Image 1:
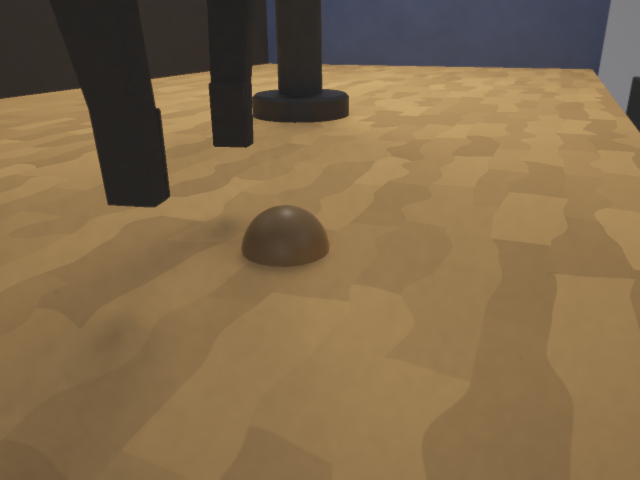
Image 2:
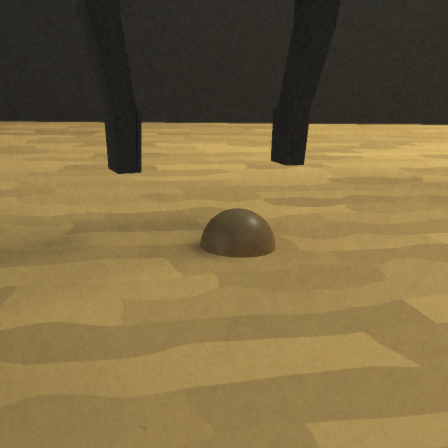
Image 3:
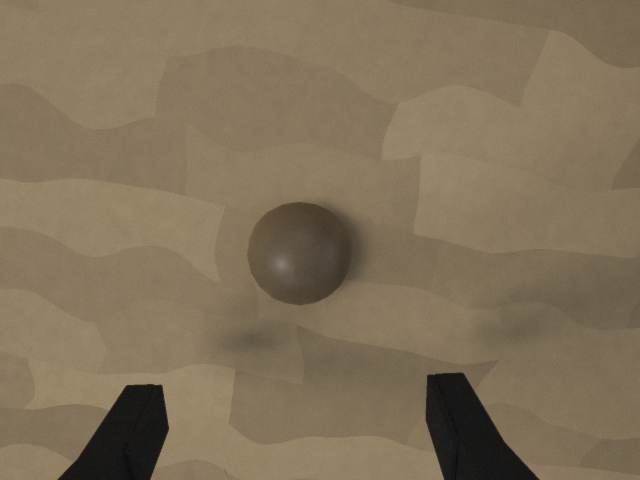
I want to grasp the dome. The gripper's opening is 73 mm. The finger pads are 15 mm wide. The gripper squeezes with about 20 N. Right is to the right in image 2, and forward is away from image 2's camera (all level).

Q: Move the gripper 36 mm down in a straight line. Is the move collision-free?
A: No
